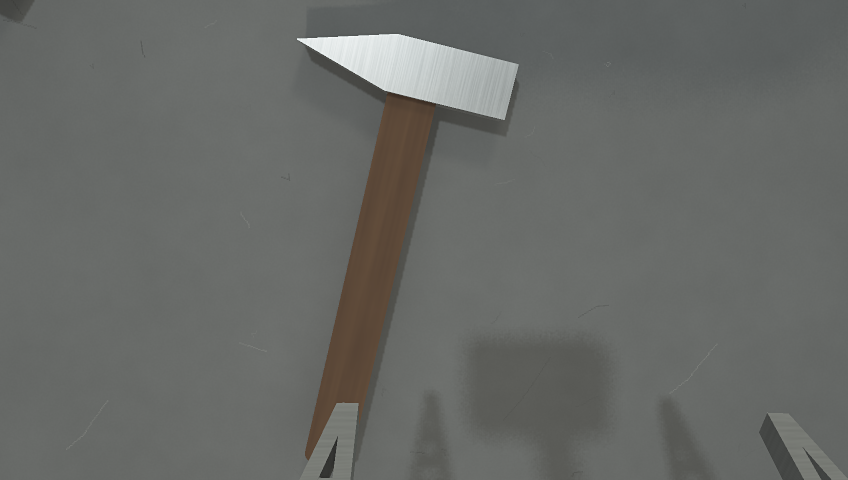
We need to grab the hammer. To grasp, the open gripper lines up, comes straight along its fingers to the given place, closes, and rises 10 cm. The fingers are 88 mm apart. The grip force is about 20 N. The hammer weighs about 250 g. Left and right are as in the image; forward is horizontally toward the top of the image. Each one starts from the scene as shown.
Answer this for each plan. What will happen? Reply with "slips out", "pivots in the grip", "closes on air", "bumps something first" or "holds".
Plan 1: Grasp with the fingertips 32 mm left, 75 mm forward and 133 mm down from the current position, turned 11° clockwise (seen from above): holds
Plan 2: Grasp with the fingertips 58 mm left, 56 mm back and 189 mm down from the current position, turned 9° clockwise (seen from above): bumps something first
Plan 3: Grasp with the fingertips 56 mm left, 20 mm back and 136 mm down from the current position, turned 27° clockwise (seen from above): pivots in the grip
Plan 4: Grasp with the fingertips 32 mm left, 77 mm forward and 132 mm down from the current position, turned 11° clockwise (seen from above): holds
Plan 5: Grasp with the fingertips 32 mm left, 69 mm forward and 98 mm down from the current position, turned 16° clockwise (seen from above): closes on air
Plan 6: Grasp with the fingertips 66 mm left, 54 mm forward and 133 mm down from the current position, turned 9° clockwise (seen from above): pivots in the grip
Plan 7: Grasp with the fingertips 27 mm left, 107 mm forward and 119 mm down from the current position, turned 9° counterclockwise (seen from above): closes on air
